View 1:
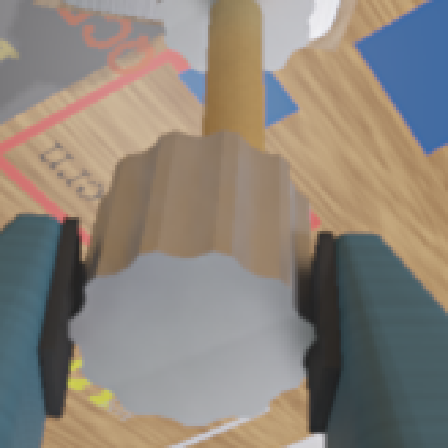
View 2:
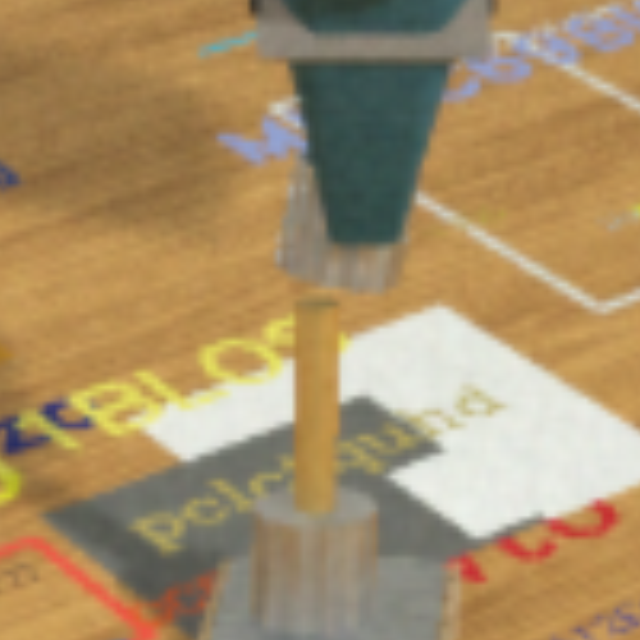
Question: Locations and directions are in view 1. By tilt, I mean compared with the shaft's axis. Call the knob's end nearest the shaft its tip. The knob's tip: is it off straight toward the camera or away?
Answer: Away, by 11°.
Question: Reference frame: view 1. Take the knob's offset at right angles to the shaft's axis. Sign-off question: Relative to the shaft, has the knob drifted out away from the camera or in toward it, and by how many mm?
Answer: In toward the camera, 3.5 mm
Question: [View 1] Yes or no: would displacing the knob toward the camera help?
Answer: No
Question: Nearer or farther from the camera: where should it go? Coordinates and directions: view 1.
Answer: farther
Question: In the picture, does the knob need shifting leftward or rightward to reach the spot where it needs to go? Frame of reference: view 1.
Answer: It needs shifting rightward.
